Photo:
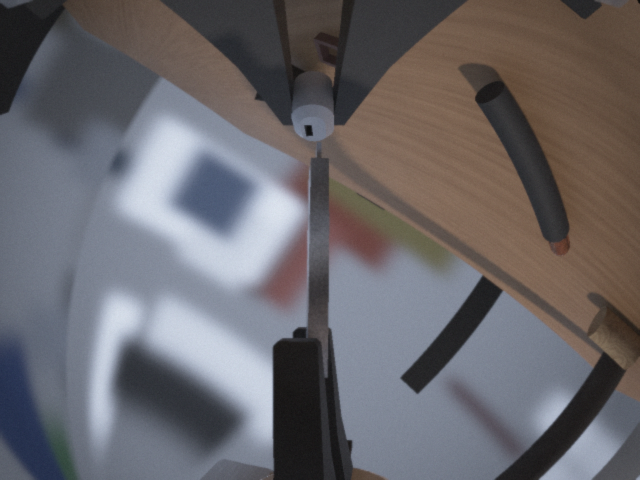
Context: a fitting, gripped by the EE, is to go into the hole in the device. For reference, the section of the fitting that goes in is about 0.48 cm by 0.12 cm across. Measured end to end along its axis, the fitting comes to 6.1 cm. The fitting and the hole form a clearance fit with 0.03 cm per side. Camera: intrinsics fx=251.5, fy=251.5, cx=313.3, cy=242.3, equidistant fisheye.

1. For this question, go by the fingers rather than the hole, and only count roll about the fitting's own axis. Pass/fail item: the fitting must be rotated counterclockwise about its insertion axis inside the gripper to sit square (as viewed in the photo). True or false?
True
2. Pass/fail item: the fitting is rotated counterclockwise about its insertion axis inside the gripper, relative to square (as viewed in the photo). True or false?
False
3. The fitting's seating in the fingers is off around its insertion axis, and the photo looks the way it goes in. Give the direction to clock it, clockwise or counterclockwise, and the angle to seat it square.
counterclockwise, 16.6°
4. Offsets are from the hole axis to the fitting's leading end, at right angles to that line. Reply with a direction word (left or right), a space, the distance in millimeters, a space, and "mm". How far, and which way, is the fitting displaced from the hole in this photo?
right 2.8 mm
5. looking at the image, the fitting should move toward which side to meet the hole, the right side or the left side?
the left side
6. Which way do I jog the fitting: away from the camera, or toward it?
toward
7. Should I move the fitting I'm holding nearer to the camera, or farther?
I should move it nearer.
